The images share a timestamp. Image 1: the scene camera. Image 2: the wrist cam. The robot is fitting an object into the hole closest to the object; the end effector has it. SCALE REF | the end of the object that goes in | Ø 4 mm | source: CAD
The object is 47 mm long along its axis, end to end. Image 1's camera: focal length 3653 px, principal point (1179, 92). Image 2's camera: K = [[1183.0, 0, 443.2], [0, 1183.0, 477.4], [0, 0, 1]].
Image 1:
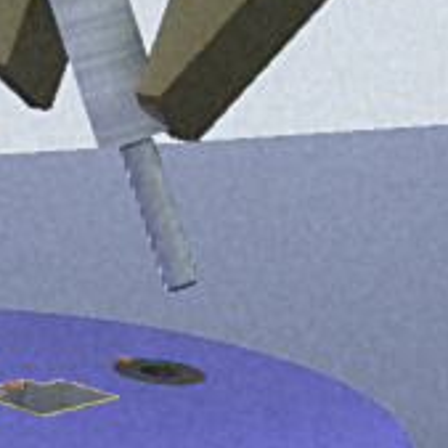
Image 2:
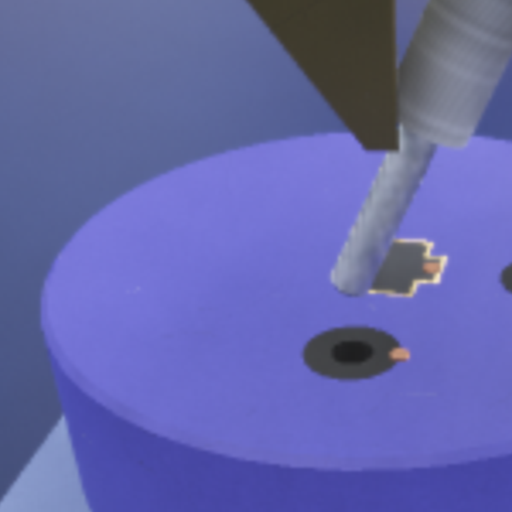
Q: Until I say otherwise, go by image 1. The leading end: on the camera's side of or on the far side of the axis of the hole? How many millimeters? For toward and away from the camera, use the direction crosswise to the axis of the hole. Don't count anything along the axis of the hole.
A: 3 mm to the far side
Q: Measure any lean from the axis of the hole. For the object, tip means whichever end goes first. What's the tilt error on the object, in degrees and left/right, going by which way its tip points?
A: 25° right
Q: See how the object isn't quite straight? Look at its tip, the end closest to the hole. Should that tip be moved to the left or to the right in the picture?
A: Left
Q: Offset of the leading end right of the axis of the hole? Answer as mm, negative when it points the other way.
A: 1
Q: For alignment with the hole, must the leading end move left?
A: Yes
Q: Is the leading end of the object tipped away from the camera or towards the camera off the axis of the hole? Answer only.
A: Towards
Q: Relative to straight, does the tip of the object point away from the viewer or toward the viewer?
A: toward
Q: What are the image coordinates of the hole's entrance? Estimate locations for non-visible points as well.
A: (159, 371)
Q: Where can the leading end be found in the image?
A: (183, 287)
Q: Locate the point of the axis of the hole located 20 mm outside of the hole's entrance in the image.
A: (183, 203)
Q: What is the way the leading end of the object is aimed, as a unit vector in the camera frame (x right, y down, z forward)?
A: [0.27, 0.95, 0.13]
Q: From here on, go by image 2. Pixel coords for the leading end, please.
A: (346, 289)
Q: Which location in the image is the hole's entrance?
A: (352, 352)
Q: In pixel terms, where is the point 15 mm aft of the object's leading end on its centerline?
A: (410, 153)
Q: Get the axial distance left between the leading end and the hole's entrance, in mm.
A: 9
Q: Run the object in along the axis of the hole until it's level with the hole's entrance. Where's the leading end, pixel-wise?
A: (351, 369)
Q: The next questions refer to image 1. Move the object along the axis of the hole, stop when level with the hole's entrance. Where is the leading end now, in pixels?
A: (172, 366)
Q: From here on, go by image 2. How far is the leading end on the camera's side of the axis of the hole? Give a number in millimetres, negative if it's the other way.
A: 3
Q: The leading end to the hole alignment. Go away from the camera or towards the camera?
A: Away
